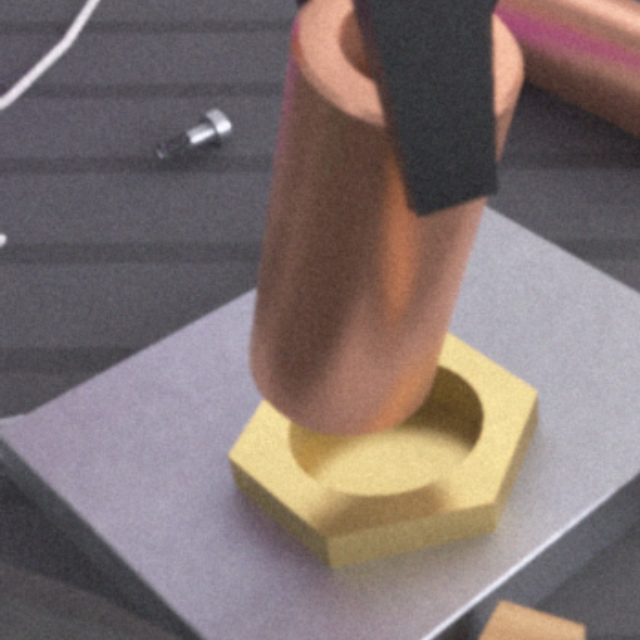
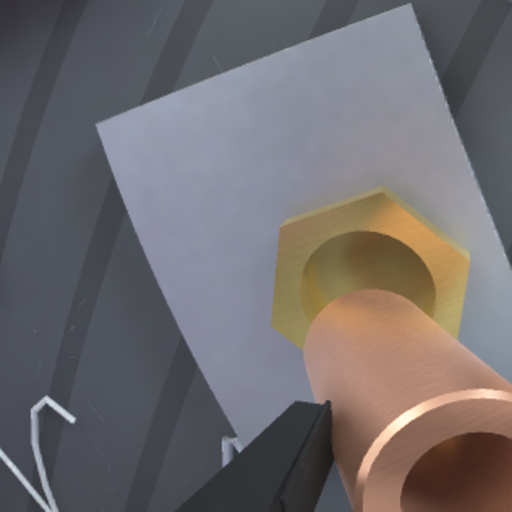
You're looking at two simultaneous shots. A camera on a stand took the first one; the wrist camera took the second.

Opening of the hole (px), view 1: (386, 422)
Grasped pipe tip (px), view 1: (343, 357)
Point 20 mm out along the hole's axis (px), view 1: (377, 352)
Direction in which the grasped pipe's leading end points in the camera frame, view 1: [-0.25, 0.67, 0.70]
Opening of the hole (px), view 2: (367, 296)
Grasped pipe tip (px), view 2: (372, 354)
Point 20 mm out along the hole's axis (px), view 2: (359, 322)
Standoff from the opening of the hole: 24 mm
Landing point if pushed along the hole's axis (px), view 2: (379, 320)
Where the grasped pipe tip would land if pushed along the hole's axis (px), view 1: (356, 444)

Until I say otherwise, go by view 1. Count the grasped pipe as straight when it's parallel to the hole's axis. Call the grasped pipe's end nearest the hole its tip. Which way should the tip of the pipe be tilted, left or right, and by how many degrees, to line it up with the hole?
Right, 12 degrees

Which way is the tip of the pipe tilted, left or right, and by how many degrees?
Left, 12 degrees

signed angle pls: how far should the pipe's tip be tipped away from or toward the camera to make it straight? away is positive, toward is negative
-14°

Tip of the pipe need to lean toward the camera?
Yes

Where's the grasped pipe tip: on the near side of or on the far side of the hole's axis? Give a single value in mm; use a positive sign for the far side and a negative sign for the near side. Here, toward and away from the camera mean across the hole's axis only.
-5

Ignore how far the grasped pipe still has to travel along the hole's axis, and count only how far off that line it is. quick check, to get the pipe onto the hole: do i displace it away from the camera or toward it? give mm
away from the camera, 5 mm
